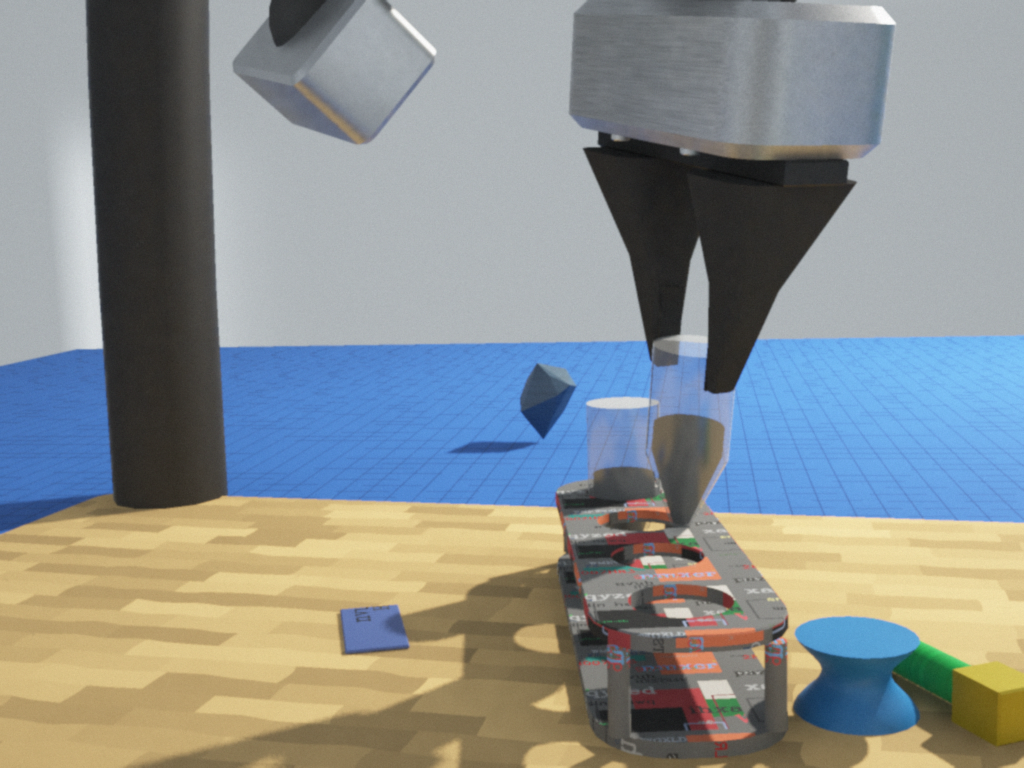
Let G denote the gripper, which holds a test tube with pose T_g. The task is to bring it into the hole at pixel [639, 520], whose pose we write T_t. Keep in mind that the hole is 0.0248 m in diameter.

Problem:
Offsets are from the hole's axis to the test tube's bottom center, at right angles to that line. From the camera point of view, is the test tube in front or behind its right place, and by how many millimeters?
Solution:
In front, 6.7 mm
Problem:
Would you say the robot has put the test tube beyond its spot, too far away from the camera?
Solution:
No
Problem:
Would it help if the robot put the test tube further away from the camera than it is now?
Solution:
Yes
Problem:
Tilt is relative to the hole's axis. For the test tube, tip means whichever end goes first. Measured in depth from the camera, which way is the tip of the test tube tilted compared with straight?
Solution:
Away from the camera
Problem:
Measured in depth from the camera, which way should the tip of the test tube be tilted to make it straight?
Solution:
Toward the camera
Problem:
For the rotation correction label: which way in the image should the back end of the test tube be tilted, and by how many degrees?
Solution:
Left, 4.9°
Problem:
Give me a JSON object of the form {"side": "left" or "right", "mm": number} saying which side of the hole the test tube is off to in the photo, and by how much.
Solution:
{"side": "right", "mm": 12.1}
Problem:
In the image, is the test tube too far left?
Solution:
No
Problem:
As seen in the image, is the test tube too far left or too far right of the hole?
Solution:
Too far right
